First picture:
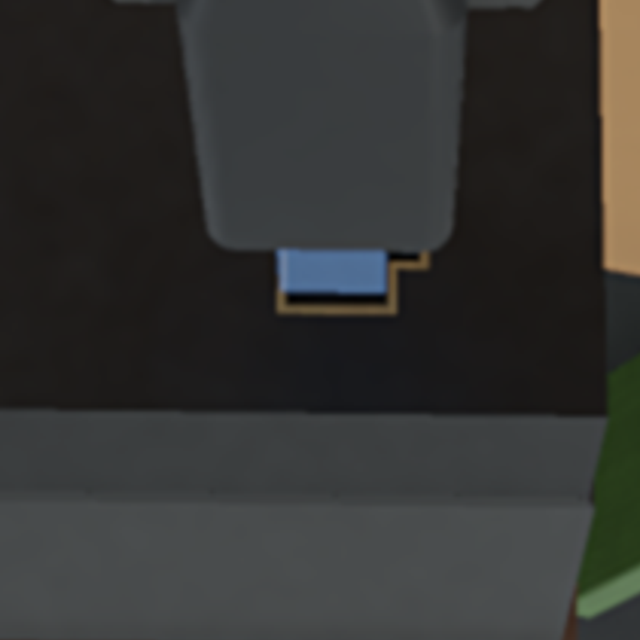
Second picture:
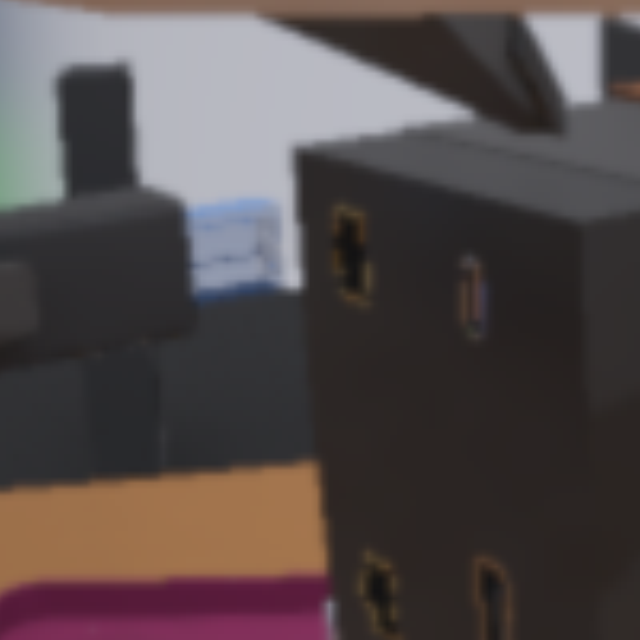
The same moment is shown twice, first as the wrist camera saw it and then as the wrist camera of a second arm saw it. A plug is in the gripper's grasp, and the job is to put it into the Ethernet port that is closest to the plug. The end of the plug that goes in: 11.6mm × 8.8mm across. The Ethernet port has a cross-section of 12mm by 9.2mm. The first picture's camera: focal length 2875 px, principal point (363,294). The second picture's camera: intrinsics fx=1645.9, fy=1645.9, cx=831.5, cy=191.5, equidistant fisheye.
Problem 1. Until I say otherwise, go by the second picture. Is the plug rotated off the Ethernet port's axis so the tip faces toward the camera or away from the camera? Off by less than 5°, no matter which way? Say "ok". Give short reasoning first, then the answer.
If it were straight, the plug would be seen about 66° from end-on
It's seen about 66° from end-on
Its tail end leans 66 - 66 = 0°
Answer: ok
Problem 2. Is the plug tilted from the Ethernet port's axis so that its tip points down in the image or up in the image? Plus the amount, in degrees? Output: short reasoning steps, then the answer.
Tip at (272,241)
30 mm back along its center line: (70,276)
If it were straight, that would be at (70,276)
The difference has a component of 0.0 px down in the image
At about 7.76 px/mm, that's 0.0 / 7.76 = 0.0 mm
Its tail end leans asin(0.0 / 30) = 0° that way
Answer: 0°
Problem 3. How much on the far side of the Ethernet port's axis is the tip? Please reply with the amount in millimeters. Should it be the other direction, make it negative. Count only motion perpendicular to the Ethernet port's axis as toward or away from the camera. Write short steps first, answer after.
The second picture: tip at (272,241), Ethernet port at (352,255)
The first picture: tip at (335,208), Ethernet port at (338,224)
Let g be the gap along the axis, d the offset away from the second picture's camera, and s the offset downward in the second picture
s ≈ -3.9 mm
In the second picture it looks 10.7 mm out along the axis: 0.89 g + 0.45 d = 10.7
In the first picture it looks -0.2 mm across the axis (right is positive): 0.98 d - 0.2 s = -0.2
Solving: g = 12.5 mm, d = -1.0 mm
Answer: -1.0
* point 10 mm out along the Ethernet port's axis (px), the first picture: (336,166)
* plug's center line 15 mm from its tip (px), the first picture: (332,110)
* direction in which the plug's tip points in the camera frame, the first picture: [0.00, 0.36, 0.93]
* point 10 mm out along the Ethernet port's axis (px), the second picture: (290,266)
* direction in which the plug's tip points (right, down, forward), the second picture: [0.71, -0.14, 0.69]
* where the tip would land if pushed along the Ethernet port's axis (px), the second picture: (351,227)
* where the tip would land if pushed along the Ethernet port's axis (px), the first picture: (337,279)
